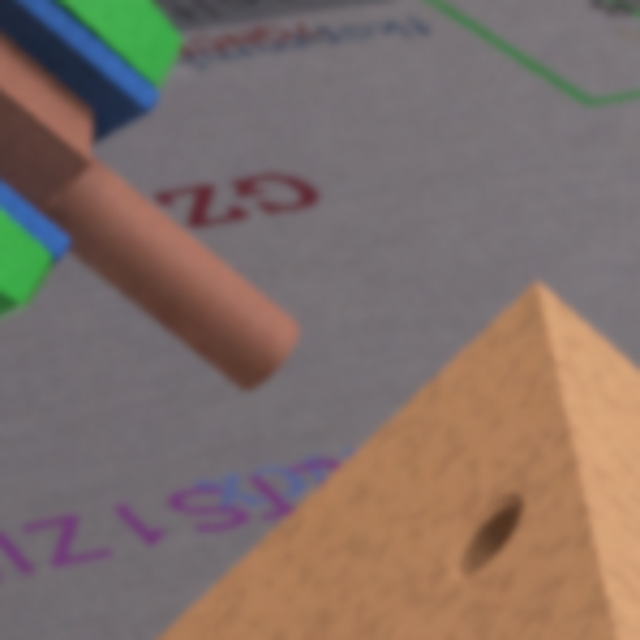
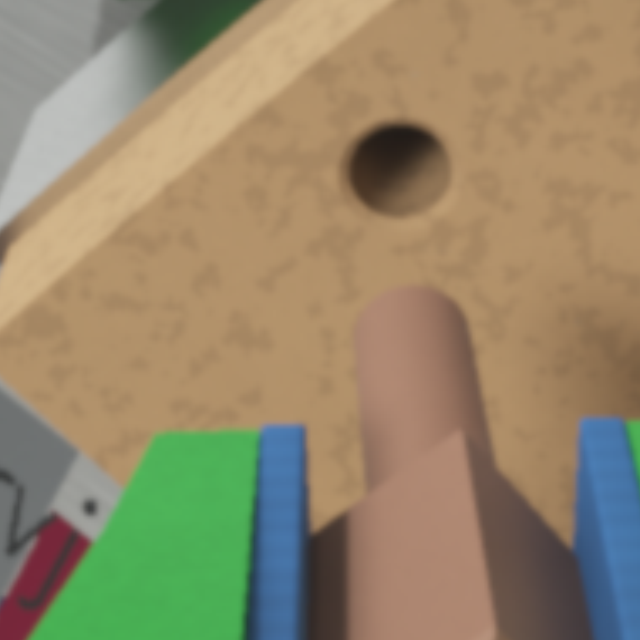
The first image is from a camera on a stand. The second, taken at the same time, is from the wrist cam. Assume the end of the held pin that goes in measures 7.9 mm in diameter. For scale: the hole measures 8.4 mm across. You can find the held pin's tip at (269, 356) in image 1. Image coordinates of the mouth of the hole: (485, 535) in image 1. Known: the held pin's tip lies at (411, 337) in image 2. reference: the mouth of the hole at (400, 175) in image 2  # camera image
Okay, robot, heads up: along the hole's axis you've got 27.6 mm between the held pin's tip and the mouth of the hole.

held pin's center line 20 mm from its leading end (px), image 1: (103, 222)
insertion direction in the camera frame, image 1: [0.71, 0.60, 0.36]
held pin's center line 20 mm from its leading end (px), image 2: (433, 493)
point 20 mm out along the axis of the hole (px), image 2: (408, 286)
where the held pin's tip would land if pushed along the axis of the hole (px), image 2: (401, 175)
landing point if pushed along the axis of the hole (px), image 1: (484, 536)
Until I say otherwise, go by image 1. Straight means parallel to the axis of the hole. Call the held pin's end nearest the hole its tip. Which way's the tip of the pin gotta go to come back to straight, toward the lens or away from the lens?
Toward
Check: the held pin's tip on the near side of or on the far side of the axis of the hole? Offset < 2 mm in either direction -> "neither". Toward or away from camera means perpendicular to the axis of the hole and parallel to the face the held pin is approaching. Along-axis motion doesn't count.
neither
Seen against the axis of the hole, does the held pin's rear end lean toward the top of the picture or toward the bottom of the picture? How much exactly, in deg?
down, 1 degree
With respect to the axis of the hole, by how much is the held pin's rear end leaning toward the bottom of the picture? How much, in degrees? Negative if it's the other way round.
1
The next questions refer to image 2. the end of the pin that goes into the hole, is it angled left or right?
left
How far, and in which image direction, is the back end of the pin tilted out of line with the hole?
2° to the right
